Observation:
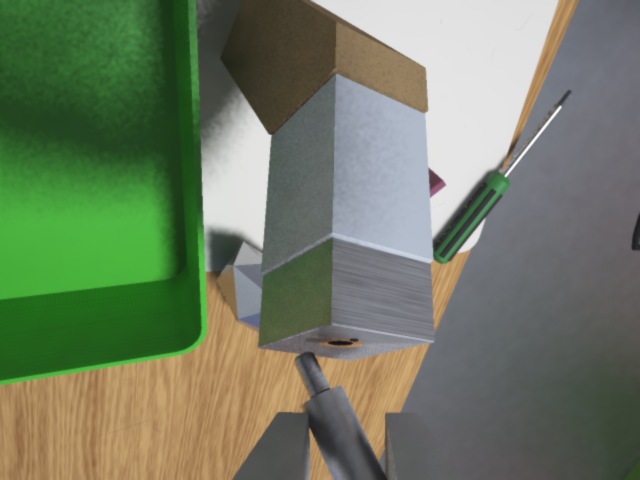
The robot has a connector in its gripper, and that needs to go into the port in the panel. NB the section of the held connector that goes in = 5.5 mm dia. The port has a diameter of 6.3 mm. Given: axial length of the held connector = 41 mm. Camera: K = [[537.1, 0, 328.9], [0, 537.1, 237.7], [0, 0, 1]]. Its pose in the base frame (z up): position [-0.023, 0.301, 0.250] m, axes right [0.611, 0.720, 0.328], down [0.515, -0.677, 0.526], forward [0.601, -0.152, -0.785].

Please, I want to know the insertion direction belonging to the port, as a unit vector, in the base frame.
[-0.24, 0.58, -0.78]

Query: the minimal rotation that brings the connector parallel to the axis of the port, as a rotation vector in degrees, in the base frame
[21, -10, -14]

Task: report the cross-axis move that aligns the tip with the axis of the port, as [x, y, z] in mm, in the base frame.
[7.0, 6.0, 2.3]

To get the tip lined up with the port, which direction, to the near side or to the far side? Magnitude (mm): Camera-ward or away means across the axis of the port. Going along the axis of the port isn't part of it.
Far side, 2 mm

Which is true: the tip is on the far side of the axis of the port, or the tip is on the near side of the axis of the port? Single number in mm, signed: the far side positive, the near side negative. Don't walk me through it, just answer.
-2

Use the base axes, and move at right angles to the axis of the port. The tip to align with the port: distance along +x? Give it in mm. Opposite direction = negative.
7

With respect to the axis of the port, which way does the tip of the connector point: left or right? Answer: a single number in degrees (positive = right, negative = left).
-27

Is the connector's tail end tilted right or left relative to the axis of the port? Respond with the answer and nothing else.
Right
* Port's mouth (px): (340, 343)
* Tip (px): (302, 355)
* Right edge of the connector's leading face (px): (309, 351)
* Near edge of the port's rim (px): (340, 340)
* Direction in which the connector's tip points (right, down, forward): [-0.43, -0.82, 0.37]
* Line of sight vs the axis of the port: 79°
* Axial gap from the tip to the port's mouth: 3 mm
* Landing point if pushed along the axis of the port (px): (303, 340)
